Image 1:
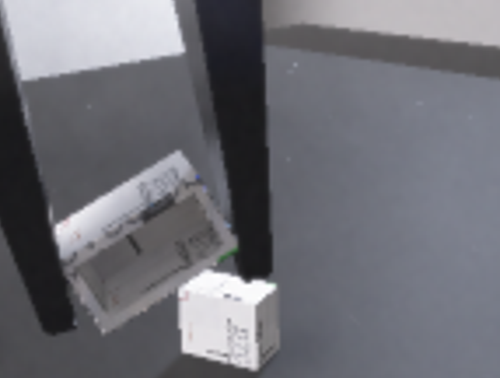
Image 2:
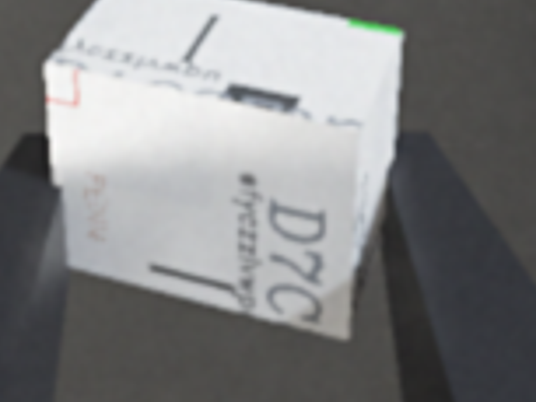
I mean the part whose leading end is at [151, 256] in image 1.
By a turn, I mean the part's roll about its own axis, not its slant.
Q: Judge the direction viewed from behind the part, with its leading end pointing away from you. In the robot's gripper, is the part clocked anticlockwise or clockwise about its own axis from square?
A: clockwise
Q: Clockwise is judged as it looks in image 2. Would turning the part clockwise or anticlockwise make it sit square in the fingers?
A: anticlockwise
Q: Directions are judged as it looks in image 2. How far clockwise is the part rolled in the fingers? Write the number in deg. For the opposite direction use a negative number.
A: 19
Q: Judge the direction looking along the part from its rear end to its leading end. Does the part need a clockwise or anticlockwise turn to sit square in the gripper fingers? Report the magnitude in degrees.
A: anticlockwise, 19°
